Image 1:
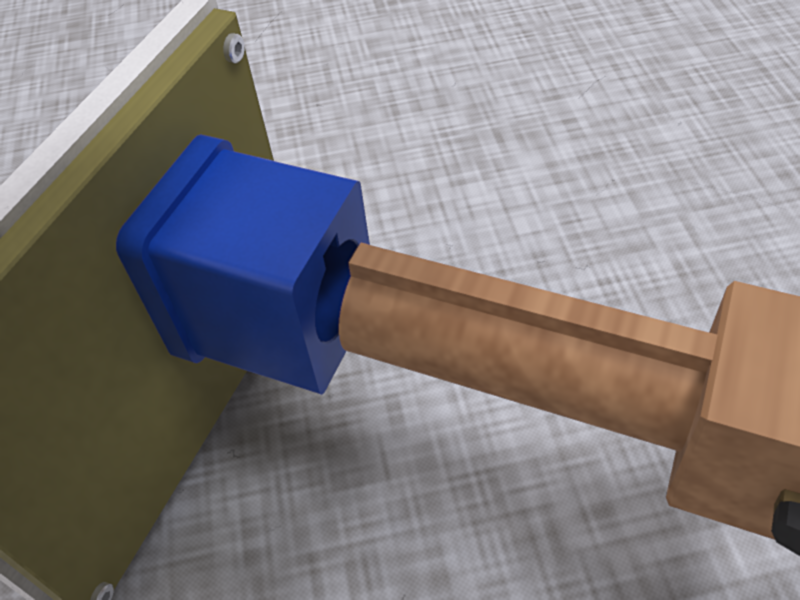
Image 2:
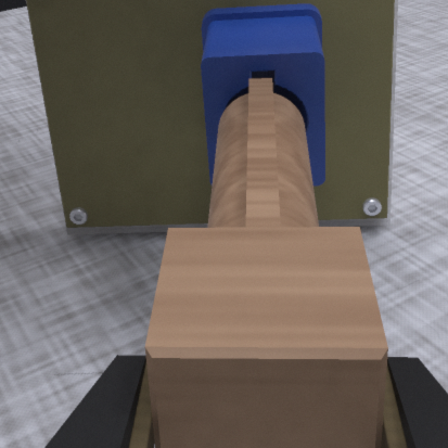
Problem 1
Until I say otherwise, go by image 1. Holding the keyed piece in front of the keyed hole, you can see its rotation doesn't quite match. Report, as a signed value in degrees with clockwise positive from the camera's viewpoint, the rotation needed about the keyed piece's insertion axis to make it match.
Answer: -2 degrees
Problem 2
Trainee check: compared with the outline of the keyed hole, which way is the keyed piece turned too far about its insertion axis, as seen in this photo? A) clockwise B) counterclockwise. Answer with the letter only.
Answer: A
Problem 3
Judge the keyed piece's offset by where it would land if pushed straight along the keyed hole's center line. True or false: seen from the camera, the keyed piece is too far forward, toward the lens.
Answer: True
